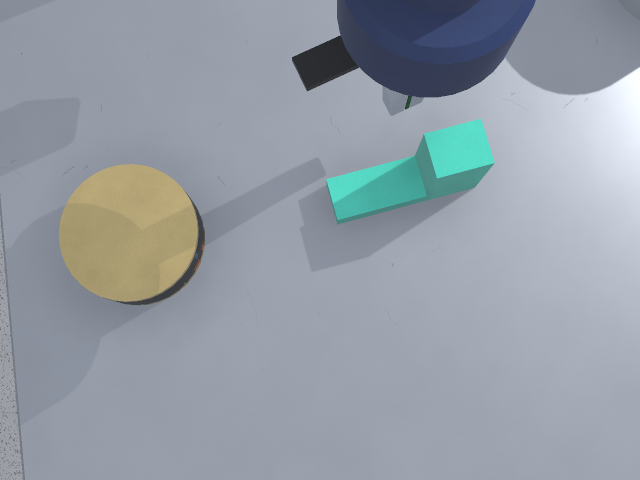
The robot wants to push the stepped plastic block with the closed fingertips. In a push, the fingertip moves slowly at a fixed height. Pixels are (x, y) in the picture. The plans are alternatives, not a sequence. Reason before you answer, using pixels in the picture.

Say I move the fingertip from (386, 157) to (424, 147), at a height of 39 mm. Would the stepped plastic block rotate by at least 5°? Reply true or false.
Center of mass: (427, 171)
Looking along the push, its line passes 12 mm left of the center of mass.
Pushing on the left turns it clockwise.
Answer: true

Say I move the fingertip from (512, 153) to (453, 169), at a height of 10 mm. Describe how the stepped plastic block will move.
Center of mass: (427, 171)
The line of the push goes through the center of mass.
That leaves almost no lever to turn it.
Answer: It slides along with almost no turn.

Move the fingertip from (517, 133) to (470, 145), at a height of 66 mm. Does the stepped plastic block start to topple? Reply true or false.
Center of mass: (427, 171)
The push is 66 mm up, and the edge of the base is 62 mm past the center of mass.
Tipping takes table friction over about 0.9, and most tables have less.
Answer: false
